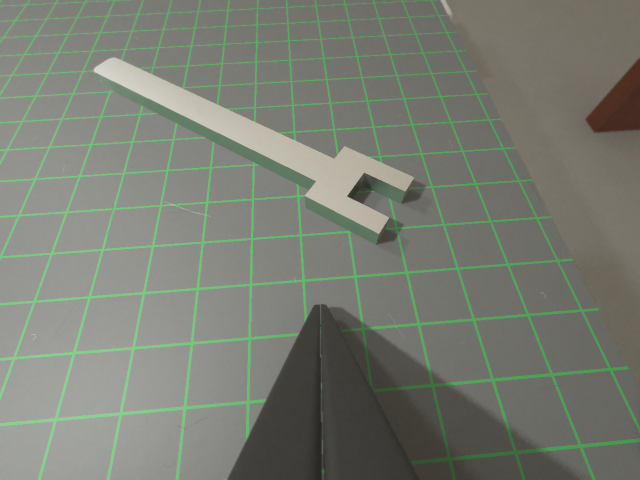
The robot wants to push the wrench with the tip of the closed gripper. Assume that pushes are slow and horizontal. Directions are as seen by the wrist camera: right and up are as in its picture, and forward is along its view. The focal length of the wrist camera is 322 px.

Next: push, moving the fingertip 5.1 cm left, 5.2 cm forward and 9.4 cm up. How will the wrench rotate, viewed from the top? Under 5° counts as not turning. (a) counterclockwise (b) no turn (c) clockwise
b

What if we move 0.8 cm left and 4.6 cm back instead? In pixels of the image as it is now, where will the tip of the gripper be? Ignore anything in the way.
(291, 344)
